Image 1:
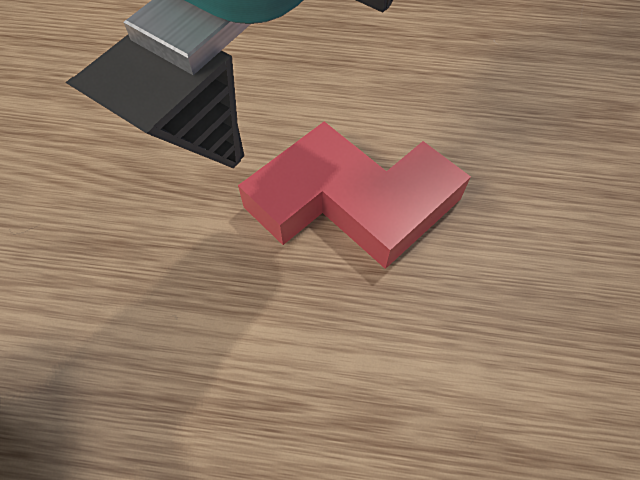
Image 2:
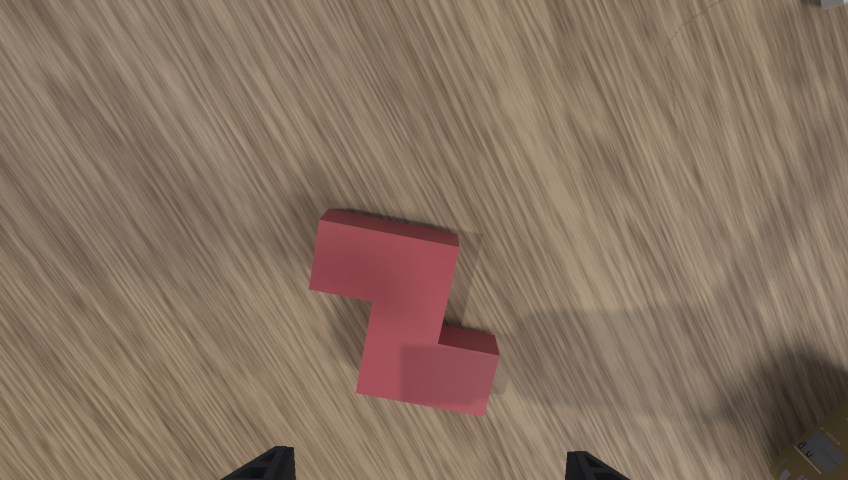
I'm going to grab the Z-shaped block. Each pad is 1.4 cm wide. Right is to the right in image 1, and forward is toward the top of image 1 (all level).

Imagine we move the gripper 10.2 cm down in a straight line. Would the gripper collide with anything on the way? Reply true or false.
true
